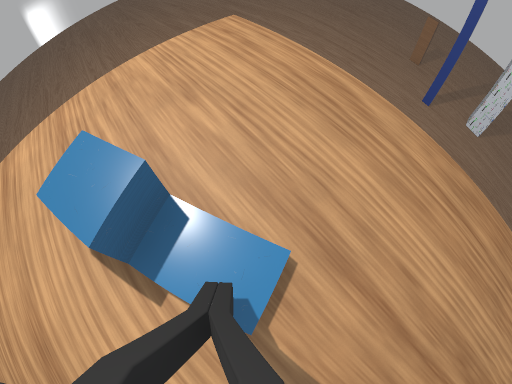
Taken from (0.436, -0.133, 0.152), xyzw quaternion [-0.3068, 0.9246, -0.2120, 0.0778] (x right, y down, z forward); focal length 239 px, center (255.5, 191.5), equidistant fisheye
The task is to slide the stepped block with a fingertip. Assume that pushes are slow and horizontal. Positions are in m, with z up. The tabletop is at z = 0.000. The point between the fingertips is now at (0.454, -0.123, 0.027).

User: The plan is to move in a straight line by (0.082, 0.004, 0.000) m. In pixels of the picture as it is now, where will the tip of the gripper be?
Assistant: (119, 209)

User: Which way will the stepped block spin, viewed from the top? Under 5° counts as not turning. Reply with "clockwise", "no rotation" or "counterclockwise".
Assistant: no rotation

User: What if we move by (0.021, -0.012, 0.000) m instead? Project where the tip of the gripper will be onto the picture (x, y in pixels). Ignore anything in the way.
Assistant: (202, 253)

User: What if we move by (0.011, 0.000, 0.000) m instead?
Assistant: (203, 281)

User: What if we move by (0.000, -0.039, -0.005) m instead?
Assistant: (264, 239)

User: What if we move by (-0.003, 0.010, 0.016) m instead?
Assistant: (204, 313)

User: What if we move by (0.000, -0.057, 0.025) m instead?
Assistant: (288, 192)

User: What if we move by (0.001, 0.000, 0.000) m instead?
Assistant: (218, 293)
